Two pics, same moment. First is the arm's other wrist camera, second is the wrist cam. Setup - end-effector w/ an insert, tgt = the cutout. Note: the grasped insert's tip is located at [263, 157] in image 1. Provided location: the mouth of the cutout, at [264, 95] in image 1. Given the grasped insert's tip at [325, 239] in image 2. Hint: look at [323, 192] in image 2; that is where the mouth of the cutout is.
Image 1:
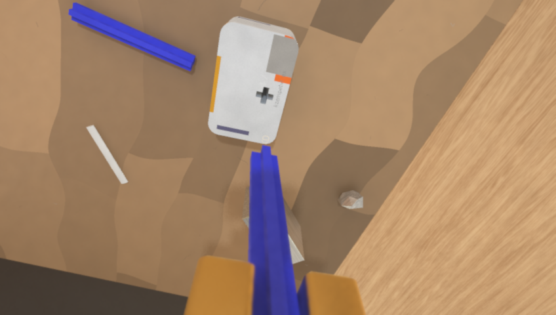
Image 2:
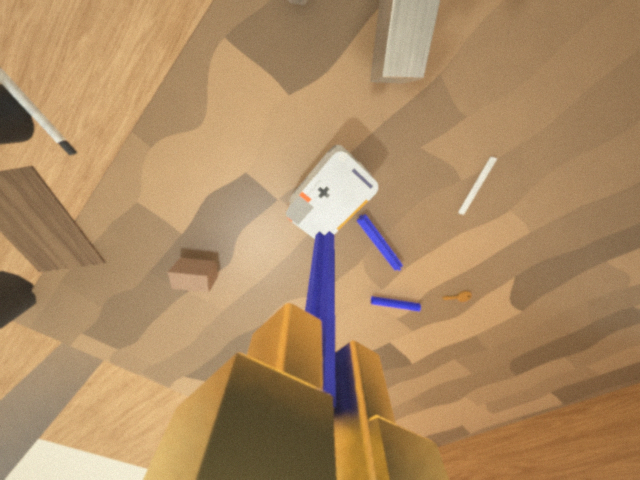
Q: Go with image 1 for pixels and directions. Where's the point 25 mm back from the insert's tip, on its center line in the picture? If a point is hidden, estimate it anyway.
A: [265, 187]
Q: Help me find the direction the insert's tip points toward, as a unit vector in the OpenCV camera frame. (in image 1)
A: [-0.06, -0.48, 0.87]
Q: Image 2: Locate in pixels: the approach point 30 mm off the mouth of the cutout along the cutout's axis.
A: [324, 204]
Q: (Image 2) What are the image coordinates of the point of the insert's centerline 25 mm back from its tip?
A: [323, 263]
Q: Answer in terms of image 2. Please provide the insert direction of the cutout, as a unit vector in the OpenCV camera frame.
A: [-0.01, -0.51, 0.86]
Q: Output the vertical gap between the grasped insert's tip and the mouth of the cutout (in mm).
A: 87
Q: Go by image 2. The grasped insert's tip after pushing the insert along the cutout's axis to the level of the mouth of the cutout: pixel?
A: [322, 191]
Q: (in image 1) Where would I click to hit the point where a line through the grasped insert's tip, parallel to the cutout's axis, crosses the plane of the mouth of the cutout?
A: [266, 96]
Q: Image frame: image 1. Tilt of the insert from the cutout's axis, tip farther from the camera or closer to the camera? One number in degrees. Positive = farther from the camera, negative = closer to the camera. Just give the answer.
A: 1
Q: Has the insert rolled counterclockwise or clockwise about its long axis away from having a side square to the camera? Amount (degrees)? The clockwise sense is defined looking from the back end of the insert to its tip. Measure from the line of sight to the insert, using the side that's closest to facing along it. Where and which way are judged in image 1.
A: 15° clockwise
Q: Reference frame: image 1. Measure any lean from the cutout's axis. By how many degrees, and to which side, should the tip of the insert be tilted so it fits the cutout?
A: 3° to the right
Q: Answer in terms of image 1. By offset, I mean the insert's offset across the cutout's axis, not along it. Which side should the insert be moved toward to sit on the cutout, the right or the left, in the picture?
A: left
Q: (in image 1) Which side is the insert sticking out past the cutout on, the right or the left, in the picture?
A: right
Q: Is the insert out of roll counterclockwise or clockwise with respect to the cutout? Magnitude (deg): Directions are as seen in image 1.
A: 0°
